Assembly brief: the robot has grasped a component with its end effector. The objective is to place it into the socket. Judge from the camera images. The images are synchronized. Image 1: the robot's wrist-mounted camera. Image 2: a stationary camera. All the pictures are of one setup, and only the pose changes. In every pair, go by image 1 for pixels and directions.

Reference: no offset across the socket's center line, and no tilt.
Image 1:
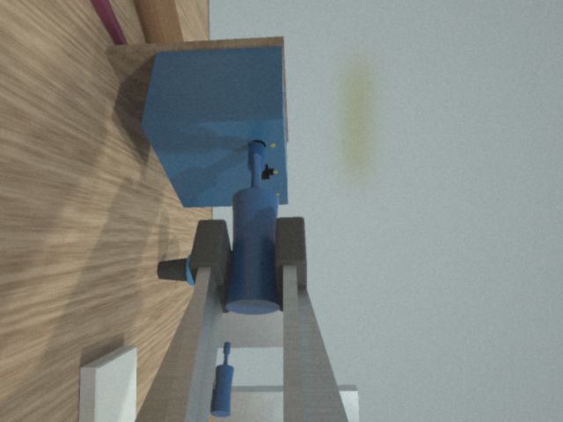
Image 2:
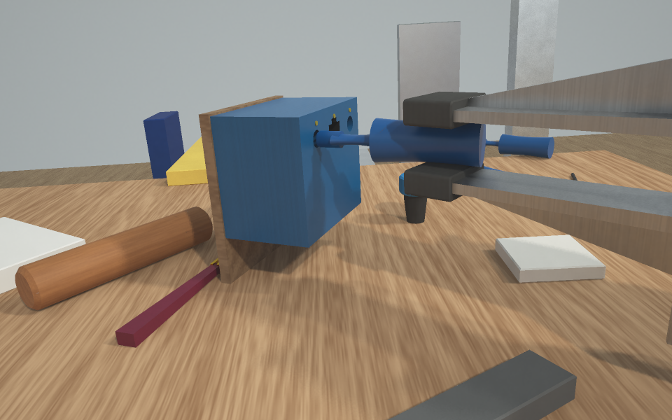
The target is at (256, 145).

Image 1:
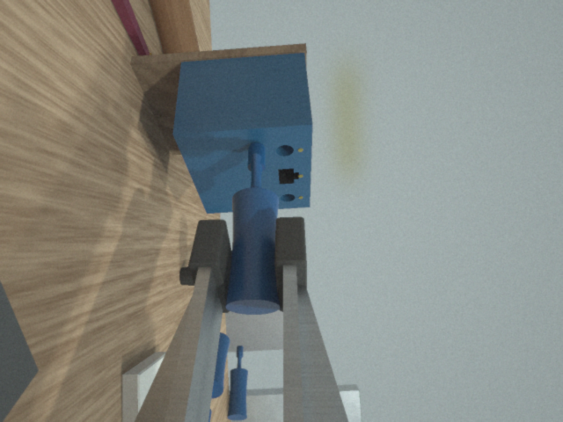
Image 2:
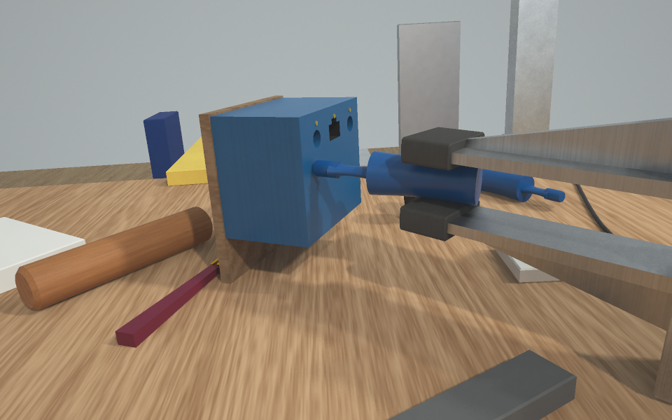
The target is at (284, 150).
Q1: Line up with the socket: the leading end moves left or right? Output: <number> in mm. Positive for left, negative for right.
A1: -11.4
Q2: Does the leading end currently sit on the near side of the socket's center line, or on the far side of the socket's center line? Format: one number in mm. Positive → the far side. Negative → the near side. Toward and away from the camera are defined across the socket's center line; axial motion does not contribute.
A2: -4.0
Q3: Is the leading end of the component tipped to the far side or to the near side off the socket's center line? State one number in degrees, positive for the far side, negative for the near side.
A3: 0
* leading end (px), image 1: (256, 147)
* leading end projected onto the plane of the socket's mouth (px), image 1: (256, 145)

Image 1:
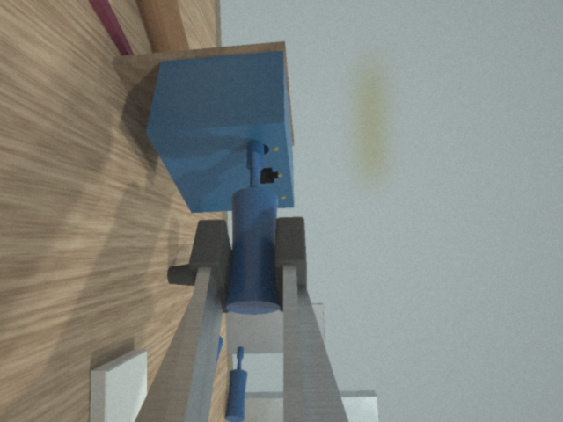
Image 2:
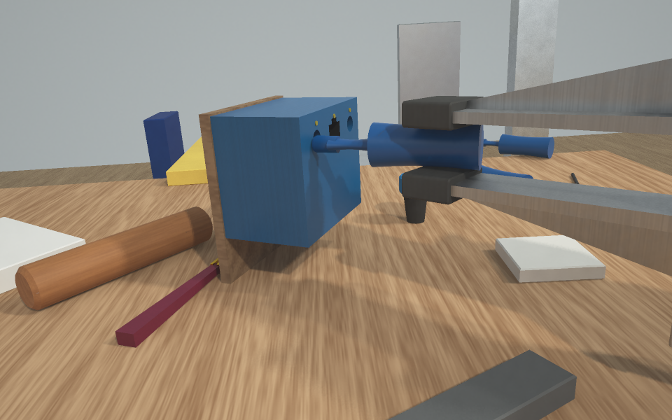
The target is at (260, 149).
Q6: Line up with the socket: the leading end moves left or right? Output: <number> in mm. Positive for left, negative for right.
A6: -1.9
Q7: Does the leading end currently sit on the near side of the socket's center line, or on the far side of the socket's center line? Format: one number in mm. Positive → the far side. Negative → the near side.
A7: -3.3
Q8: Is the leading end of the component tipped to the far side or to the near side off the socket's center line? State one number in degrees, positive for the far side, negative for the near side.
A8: -2
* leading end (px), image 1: (255, 145)
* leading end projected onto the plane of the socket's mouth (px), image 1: (255, 144)

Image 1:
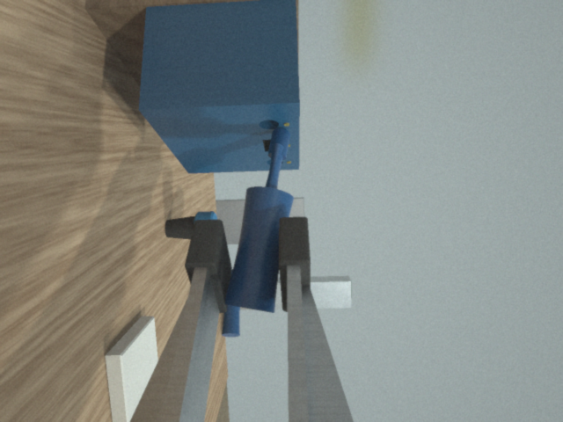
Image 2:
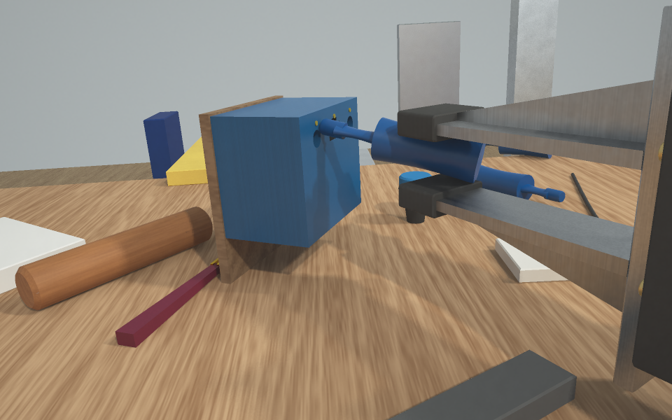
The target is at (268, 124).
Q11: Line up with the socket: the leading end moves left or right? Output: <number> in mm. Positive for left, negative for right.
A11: +4.6
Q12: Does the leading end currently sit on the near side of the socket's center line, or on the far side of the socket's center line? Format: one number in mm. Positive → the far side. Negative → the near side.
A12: +4.5
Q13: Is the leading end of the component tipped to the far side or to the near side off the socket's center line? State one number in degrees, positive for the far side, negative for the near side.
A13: 0
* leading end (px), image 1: (281, 131)
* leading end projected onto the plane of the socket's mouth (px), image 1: (281, 130)
